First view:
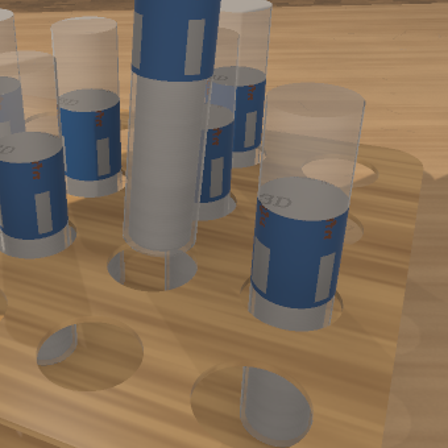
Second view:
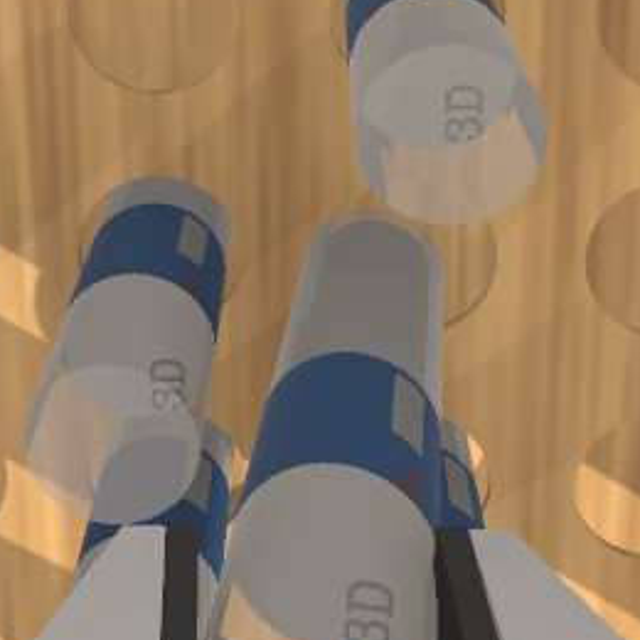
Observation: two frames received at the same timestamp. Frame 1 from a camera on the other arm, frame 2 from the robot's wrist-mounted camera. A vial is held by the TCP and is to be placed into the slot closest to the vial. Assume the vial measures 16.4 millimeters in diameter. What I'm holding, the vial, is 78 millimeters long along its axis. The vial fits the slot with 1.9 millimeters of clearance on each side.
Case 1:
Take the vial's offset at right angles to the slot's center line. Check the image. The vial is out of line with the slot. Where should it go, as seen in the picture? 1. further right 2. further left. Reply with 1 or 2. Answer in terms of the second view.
1
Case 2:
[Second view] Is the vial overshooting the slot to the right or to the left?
left
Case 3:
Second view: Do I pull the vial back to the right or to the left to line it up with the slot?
right
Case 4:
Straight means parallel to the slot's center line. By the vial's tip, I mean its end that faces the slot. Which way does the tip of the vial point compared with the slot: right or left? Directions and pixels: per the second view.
Right
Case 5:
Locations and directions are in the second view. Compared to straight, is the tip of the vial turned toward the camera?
No
